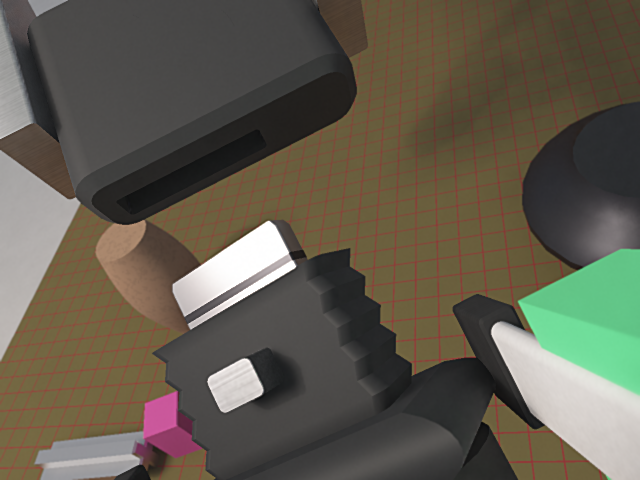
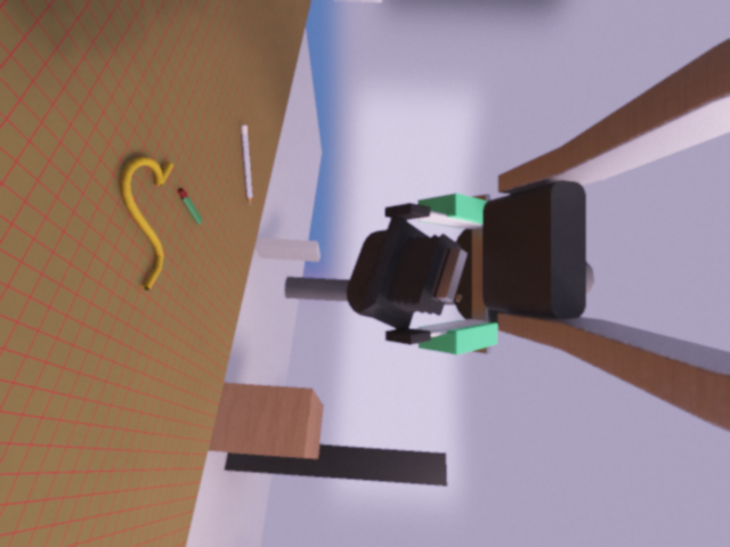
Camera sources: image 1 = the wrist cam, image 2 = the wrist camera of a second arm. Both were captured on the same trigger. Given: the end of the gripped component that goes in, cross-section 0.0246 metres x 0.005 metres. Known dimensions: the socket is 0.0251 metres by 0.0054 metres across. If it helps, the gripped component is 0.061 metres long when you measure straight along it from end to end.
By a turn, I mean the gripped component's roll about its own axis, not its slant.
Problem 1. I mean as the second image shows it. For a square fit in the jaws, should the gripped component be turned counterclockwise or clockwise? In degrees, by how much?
Counterclockwise, 23.5 degrees
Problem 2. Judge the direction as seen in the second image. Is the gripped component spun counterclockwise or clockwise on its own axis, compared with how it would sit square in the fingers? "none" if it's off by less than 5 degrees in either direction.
Clockwise
